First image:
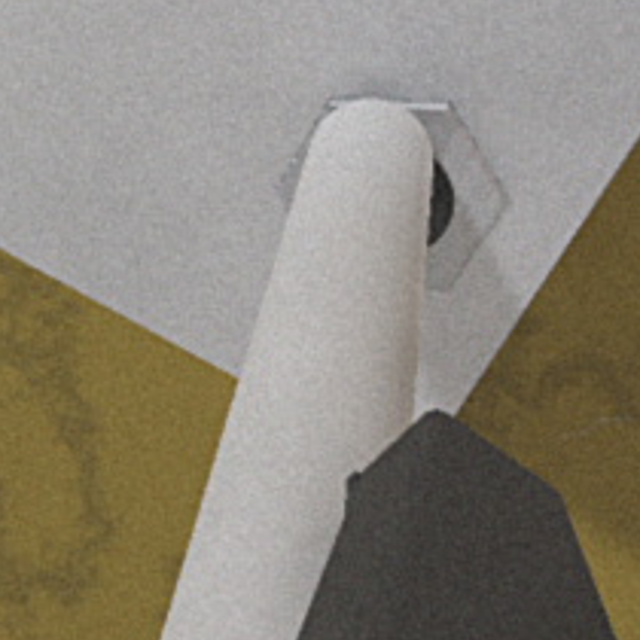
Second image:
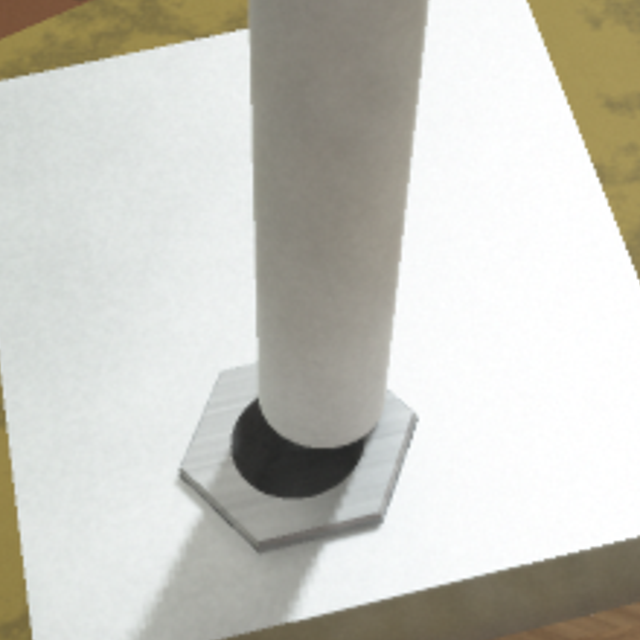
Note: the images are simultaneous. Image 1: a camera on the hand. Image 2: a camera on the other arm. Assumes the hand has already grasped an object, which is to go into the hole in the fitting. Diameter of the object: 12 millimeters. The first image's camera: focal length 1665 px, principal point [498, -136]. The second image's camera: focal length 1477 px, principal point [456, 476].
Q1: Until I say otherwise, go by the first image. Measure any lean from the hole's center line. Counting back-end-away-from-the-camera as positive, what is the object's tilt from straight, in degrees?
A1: -7.5 degrees
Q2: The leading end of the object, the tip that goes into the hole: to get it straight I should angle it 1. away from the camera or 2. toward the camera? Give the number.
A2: 2
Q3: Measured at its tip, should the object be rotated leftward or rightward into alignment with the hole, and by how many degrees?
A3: Rightward, 3.2°
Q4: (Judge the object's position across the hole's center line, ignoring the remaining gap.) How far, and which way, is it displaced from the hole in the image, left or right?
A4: 3 mm left
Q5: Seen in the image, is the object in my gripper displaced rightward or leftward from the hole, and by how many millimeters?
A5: Leftward, 3 mm
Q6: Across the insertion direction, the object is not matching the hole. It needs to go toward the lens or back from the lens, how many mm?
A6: Back from the lens, 4 mm.
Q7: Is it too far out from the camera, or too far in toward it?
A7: Too far in toward the camera, 4 mm.
